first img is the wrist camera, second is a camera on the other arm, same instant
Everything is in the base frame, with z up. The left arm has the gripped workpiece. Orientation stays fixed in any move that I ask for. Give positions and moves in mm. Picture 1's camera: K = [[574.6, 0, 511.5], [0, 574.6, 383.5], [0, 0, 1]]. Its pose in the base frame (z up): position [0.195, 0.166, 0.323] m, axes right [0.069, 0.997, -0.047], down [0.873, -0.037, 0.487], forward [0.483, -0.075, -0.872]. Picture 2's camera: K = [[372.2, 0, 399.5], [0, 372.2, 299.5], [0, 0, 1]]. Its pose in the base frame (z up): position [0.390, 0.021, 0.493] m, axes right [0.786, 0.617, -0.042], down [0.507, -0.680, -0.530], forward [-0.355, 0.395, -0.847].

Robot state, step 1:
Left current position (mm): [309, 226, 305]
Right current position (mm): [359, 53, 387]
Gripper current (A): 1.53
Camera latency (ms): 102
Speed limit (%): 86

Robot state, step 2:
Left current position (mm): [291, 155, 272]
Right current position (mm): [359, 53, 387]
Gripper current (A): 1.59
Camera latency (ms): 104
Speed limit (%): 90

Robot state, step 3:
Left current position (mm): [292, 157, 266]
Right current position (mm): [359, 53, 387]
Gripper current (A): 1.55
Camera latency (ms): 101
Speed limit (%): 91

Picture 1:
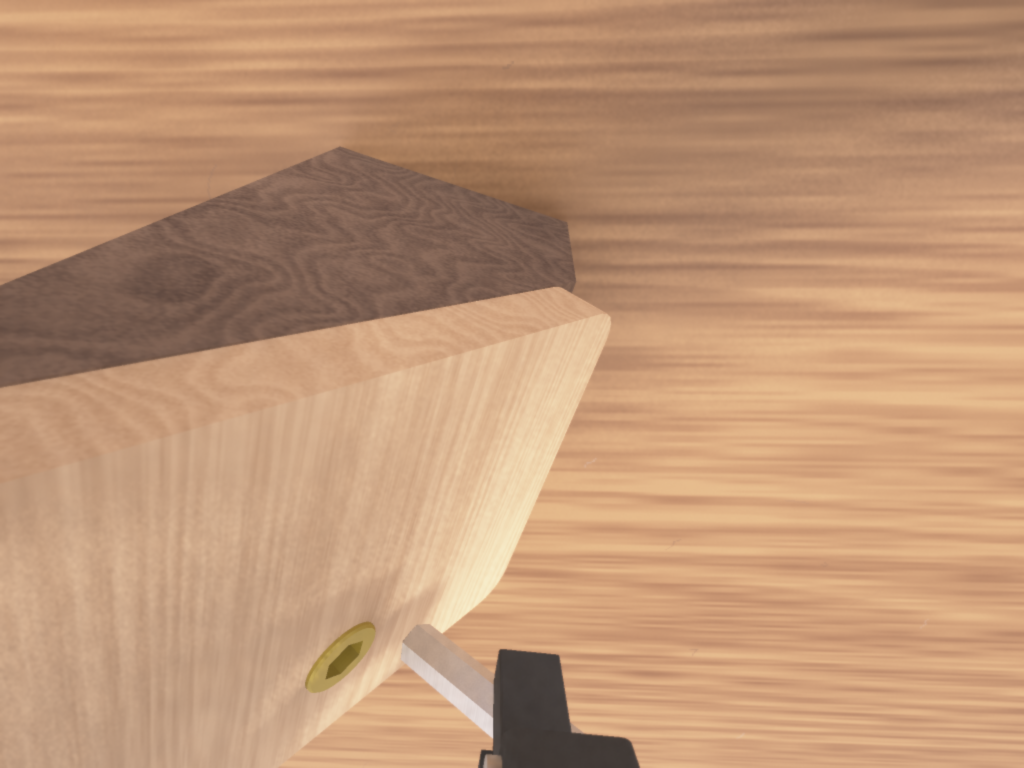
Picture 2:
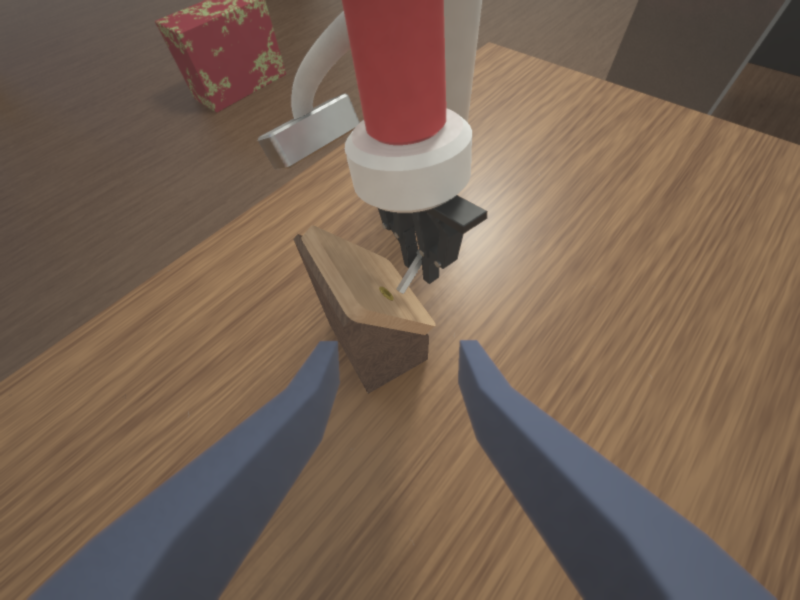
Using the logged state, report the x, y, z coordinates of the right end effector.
[359, 53, 387]

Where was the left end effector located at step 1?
[309, 226, 305]

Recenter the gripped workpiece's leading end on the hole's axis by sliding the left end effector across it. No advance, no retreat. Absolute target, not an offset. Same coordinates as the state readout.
[289, 151, 276]

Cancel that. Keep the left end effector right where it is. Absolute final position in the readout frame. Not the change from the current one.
[292, 157, 266]
